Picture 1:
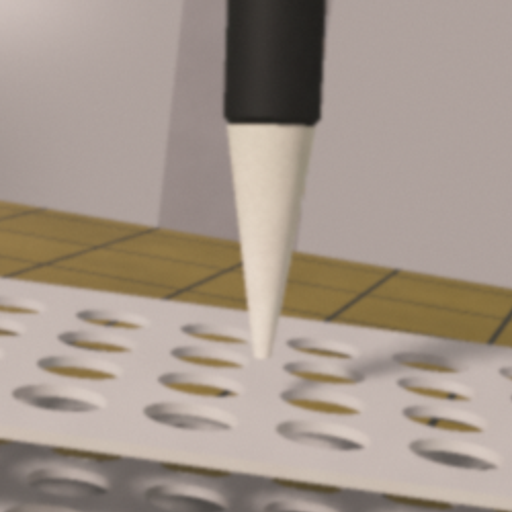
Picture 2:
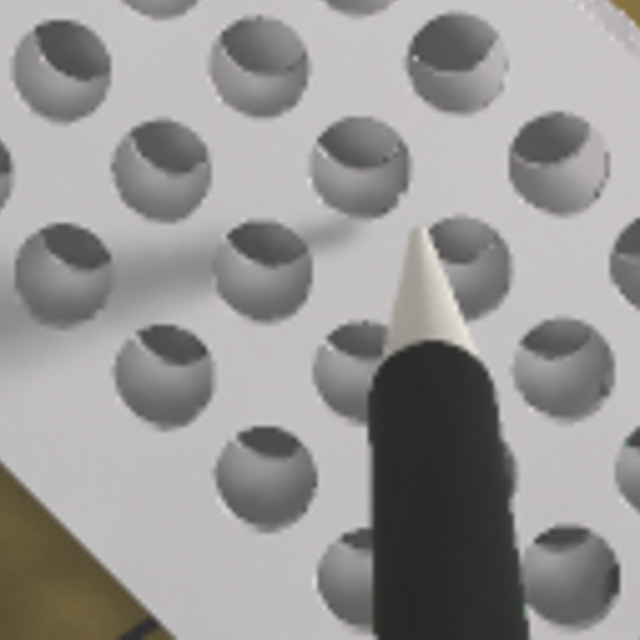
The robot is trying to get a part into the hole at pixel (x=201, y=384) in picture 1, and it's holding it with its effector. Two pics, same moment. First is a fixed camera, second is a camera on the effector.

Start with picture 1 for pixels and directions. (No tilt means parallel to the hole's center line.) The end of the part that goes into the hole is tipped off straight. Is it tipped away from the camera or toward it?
toward

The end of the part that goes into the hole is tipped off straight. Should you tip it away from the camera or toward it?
away

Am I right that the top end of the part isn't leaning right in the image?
Yes

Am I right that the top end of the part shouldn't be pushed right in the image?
No

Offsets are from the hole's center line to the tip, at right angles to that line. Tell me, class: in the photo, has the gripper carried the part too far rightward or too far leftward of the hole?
It has carried it too far rightward.
